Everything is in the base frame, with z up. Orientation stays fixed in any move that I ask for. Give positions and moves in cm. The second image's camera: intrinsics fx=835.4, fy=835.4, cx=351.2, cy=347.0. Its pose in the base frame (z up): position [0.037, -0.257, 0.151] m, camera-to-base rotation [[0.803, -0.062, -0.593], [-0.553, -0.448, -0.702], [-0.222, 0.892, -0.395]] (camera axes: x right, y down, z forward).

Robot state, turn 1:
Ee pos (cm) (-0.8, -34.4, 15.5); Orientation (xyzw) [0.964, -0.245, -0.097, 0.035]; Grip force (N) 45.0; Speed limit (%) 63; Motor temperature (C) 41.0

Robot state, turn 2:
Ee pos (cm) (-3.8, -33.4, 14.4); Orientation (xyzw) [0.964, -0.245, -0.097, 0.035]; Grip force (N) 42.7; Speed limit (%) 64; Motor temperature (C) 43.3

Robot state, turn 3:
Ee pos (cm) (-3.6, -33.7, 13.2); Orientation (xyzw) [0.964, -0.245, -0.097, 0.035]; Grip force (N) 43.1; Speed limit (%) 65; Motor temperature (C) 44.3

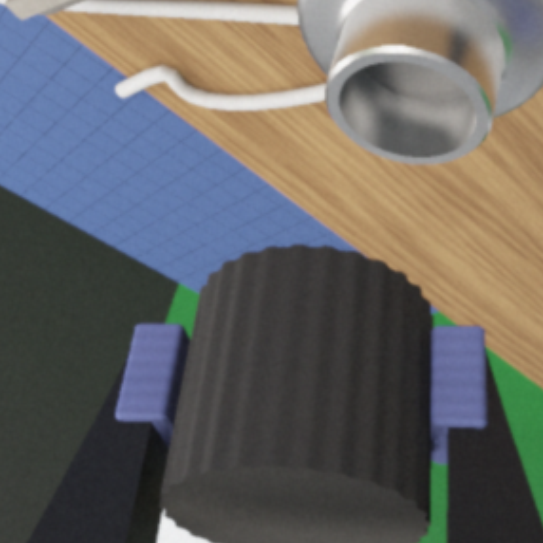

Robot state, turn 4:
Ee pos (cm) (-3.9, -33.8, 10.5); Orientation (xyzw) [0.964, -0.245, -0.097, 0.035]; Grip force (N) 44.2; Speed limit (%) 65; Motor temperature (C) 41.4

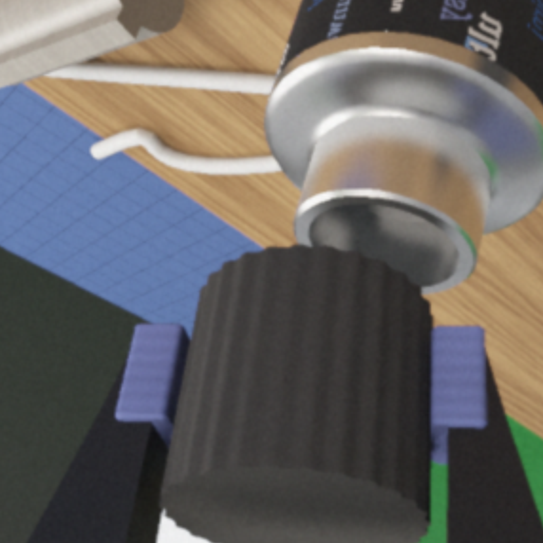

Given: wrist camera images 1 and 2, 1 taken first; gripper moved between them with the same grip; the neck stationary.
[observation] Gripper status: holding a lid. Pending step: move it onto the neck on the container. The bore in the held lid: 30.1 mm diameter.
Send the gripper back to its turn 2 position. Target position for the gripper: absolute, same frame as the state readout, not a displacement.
(-3.8, -33.4, 14.4)

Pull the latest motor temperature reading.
41.4 C

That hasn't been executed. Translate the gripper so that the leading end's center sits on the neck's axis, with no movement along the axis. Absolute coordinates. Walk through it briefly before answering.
Now at (-3.9, -33.8, 10.5)
Move by (0.7, -0.2, 0.0)
x: -3.9 + 0.7 = -3.2
y: -33.8 - 0.2 = -34.0
z: 10.5 + 0.0 = 10.5
Answer: (-3.2, -34.0, 10.5)

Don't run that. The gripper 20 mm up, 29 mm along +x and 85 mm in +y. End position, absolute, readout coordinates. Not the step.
(-1.0, -25.3, 12.5)
